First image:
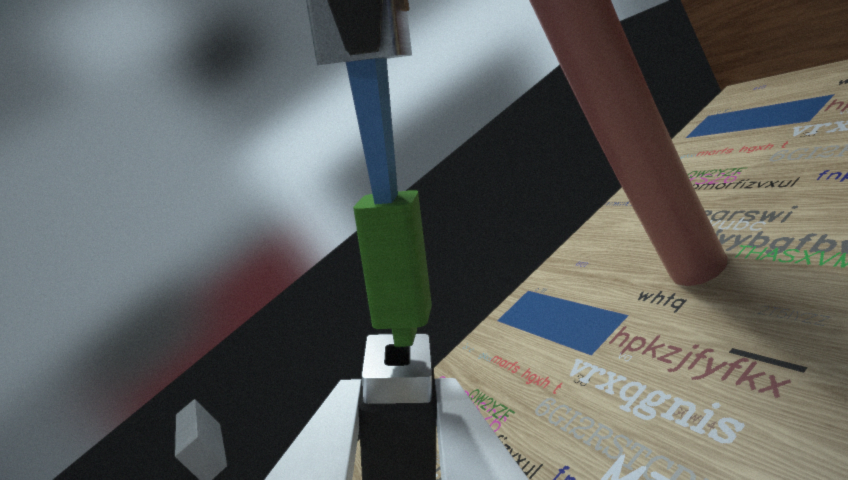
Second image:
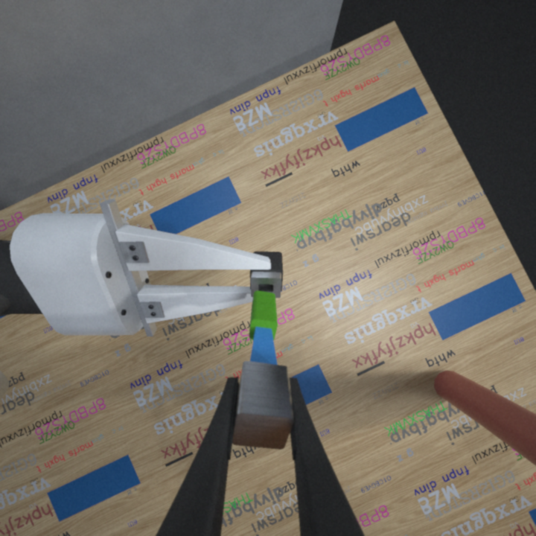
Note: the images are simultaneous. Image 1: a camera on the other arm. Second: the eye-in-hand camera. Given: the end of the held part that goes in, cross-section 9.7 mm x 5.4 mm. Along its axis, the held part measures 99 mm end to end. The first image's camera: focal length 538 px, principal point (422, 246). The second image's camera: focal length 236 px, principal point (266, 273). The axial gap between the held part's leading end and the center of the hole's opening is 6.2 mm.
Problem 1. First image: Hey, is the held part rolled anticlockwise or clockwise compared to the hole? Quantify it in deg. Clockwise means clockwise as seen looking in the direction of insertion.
9° clockwise
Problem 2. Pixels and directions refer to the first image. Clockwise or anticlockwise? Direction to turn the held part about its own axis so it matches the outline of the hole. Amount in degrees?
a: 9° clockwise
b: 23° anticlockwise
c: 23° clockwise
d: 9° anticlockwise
d
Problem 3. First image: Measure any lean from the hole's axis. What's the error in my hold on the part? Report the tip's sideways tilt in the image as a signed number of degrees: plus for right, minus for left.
6°
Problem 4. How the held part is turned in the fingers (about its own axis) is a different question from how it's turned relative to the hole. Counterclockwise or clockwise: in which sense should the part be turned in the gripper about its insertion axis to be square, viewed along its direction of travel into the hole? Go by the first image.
Counterclockwise
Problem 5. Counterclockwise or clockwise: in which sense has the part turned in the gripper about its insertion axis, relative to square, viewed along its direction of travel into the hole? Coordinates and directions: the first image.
Clockwise
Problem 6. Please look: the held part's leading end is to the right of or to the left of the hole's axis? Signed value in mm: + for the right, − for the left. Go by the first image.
3
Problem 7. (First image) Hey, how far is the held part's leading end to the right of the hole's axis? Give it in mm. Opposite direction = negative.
3
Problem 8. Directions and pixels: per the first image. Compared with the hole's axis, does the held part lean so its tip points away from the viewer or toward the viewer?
Toward
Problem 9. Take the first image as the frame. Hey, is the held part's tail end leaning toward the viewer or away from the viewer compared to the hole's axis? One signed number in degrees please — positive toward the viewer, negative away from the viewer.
-2
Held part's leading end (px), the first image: (406, 338)
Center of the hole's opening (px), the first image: (397, 354)
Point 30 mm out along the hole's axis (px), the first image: (395, 258)
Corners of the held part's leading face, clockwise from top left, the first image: (399, 330), (417, 330), (412, 346), (394, 346)
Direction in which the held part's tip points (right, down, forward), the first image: [0.12, 0.94, 0.31]
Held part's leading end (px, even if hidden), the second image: (263, 295)
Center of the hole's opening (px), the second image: (265, 288)
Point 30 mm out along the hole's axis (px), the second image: (264, 314)
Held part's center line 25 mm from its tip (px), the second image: (263, 315)
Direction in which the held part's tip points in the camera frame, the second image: [-0.01, -0.43, 0.90]
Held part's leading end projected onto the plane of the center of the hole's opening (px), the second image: (263, 290)
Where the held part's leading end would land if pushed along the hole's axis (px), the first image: (406, 357)
